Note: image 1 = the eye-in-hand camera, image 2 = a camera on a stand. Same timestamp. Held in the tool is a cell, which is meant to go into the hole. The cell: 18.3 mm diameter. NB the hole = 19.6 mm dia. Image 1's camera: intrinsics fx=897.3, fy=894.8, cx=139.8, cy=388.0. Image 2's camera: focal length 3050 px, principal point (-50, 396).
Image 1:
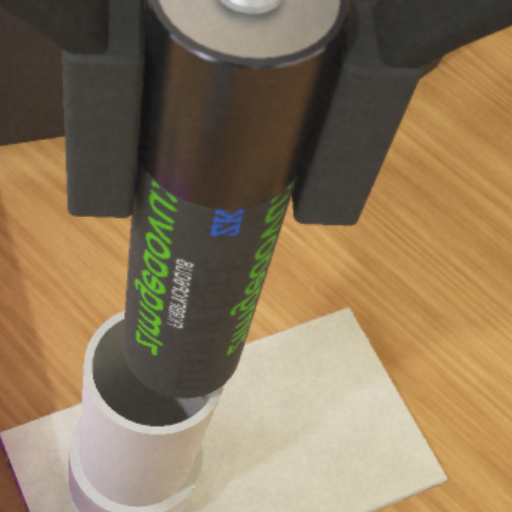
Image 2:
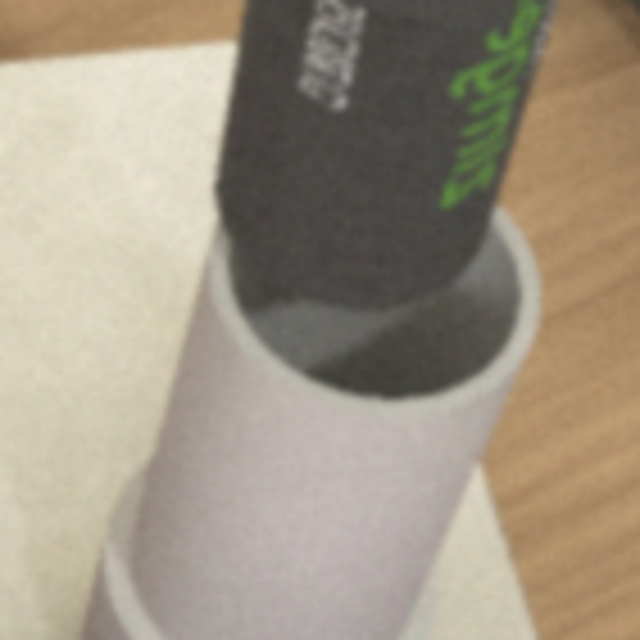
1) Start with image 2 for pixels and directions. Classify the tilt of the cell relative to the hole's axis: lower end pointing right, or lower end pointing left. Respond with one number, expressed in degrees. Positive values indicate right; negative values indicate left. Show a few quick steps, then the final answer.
Lower end at (351, 199)
10 mm back along its center line: (373, 107)
If it were straight, that would be at (382, 106)
The difference has a component of 7.8 px left
At about 15.9 px/mm, that's 7.8 / 15.9 = 0.5 mm
Its upper end leans asin(0.5 / 10) = 3° that way, so its lower end points right
=> 3
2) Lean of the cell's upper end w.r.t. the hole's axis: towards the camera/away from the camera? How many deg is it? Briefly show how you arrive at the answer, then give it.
Lower end at (351, 199)
10 mm back along its center line: (373, 107)
If it were straight, that would be at (382, 106)
The difference has a component of 4.0 px towards the camera
At about 12.09 px/mm, that's 4.0 / 12.09 = 0.3 mm
Its upper end leans asin(0.3 / 10) = 2° that way, so its lower end points away from the camera
=> 2° towards
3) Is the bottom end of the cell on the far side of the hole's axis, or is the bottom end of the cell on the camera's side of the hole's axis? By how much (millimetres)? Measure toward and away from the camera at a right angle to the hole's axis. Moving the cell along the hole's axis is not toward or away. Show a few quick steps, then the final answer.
Image 2: lower end at (351, 199), hole at (374, 276)
Image 1: lower end at (181, 346), hole at (155, 368)
Let g be the gap along the axis, d the offset away from image 2's camera, and s the offset to the right in image 2
s ≈ -3.1 mm
In image 2 it looks 4.3 mm out along the axis: 0.61 g + 0.79 d + 0.01 s = 4.3
In image 1 it looks 3.3 mm across the axis (right is positive): 1.0 d + 0.09 s = 3.3
Solving: g = 2.5 mm, d = 3.6 mm
=> 3.6 mm to the far side
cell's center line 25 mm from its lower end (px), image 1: (199, 251)
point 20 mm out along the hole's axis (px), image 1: (168, 305)
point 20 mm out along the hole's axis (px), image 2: (441, 87)
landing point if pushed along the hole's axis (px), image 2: (344, 222)
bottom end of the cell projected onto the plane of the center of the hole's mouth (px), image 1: (179, 353)
